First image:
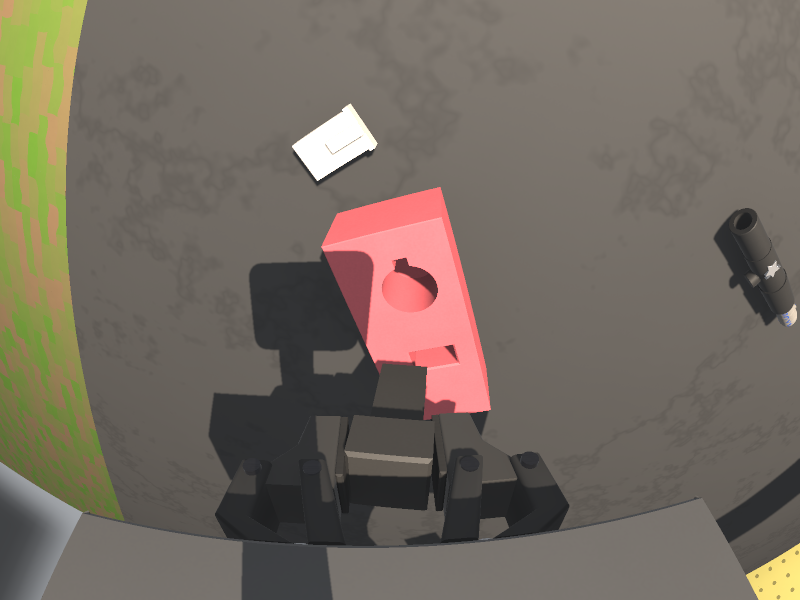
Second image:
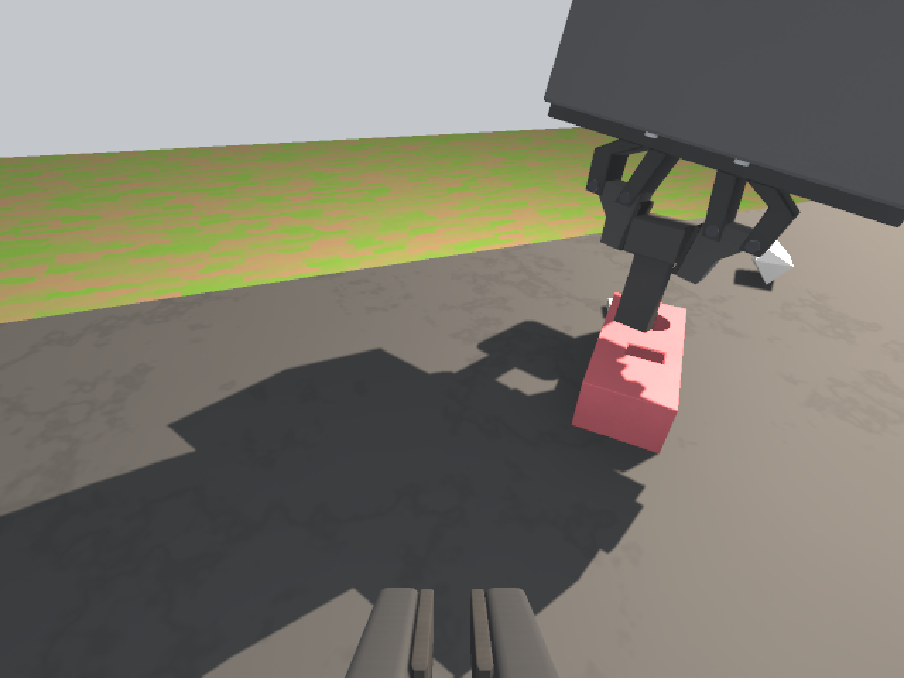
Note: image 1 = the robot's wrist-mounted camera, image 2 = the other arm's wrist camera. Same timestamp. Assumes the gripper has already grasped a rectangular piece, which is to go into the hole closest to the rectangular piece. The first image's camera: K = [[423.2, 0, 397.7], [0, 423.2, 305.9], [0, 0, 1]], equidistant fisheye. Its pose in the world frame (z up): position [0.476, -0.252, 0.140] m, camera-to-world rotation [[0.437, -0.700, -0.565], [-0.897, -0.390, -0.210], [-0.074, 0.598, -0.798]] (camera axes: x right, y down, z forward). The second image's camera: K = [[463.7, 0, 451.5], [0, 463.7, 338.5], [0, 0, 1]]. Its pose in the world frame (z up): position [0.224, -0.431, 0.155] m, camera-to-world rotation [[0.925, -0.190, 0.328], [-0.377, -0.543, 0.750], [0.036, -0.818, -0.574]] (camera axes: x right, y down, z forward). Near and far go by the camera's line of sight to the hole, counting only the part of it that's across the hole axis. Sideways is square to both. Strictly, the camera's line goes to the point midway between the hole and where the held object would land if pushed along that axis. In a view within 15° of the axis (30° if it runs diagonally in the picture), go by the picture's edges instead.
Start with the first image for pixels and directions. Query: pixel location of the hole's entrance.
[433, 358]
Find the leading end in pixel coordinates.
[404, 374]
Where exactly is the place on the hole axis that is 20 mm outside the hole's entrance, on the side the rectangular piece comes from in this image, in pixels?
[432, 399]
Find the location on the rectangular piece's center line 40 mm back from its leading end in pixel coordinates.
[391, 458]
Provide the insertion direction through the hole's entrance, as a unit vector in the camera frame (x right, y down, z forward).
[0.07, -0.60, 0.80]
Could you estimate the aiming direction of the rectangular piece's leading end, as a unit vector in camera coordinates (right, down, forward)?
[0.10, -0.45, 0.89]
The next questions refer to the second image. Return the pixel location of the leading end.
[632, 324]
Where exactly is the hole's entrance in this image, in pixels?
[645, 353]
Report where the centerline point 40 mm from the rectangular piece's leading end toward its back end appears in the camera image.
[660, 242]
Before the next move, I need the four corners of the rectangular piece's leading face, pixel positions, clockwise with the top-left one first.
[613, 320], [620, 317], [651, 328], [645, 333]
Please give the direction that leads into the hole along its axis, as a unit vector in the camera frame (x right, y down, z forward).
[-0.04, 0.82, 0.57]
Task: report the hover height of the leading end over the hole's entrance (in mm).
10.5 mm
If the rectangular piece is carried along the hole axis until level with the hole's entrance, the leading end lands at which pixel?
[626, 342]
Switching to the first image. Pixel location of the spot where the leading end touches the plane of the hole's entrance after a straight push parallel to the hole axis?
[406, 354]
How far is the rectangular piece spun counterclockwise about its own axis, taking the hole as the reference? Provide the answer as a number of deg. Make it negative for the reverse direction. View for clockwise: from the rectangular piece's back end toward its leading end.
-17
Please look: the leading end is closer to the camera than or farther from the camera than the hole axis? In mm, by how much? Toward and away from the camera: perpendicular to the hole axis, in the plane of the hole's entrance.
Closer, 1.8 mm
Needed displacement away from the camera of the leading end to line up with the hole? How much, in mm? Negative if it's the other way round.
1.8
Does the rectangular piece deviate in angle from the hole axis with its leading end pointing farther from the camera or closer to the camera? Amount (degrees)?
Farther, 10°
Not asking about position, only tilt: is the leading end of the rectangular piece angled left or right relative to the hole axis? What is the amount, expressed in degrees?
Right, 2°
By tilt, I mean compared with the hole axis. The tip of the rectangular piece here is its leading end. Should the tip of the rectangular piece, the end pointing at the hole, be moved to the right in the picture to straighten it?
No
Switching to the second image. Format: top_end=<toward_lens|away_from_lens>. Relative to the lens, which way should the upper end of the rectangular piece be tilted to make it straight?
top_end=toward_lens
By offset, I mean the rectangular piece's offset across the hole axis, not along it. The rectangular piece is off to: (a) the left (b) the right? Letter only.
a
